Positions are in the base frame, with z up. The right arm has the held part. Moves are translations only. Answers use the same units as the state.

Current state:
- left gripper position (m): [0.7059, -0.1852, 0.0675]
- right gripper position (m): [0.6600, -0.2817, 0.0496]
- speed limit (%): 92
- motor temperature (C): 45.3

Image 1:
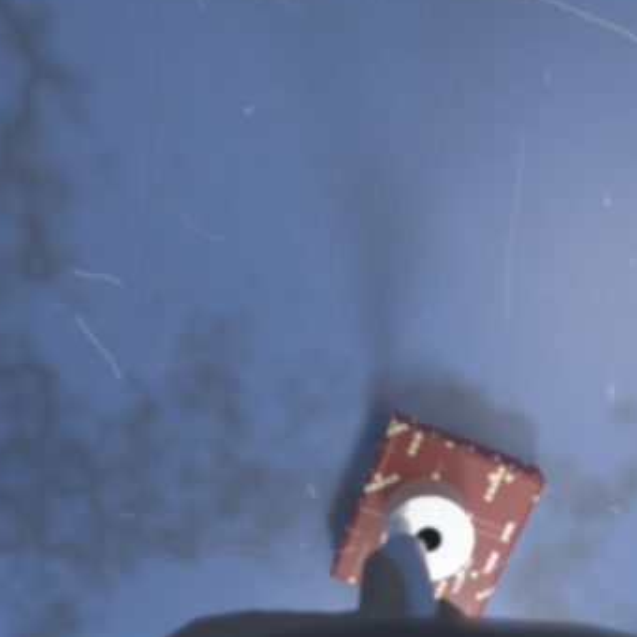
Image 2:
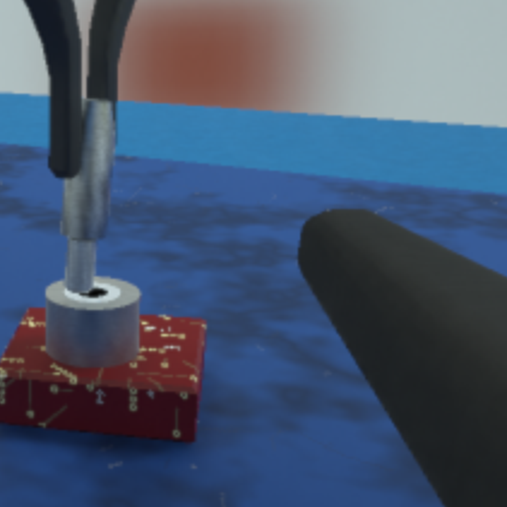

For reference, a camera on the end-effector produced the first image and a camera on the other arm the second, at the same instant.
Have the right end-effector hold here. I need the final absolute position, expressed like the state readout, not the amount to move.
[0.6600, -0.2817, 0.0496]
